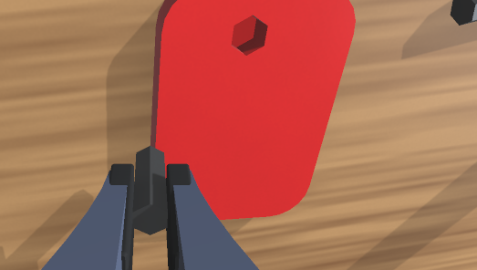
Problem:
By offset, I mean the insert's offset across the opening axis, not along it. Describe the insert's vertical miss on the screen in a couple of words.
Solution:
Too far down
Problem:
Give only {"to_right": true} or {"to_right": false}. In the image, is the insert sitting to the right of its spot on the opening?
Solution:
{"to_right": false}
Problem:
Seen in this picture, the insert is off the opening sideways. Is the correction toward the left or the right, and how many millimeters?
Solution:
Toward the right, 25.5 mm
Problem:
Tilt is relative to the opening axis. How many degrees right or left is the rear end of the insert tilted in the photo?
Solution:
8° left.
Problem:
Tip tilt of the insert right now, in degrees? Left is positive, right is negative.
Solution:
-8°
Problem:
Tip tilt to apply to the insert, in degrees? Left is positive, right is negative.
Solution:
+8°
